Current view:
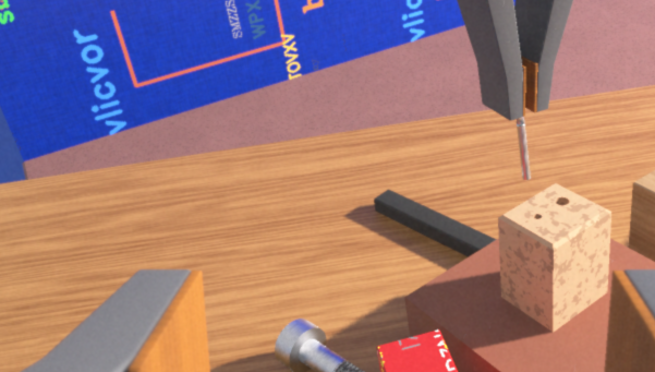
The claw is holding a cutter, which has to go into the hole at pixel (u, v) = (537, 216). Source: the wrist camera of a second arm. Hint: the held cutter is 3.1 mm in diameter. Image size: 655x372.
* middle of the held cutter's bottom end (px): (526, 178)
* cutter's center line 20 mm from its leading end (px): (521, 134)
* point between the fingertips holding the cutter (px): (514, 106)
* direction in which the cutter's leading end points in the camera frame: [0.17, 0.81, 0.56]
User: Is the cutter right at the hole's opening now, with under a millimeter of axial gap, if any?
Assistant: no
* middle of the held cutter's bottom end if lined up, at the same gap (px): (537, 173)
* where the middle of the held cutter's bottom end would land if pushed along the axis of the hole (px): (527, 221)
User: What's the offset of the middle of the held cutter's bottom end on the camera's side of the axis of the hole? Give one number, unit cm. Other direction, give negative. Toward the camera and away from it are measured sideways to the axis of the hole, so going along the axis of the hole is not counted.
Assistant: 0.4
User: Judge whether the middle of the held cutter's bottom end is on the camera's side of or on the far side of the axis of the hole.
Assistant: camera's side
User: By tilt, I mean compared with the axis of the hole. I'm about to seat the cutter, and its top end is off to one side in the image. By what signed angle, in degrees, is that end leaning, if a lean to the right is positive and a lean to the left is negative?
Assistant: -4°
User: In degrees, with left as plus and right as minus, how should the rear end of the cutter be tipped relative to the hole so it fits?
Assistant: -4°
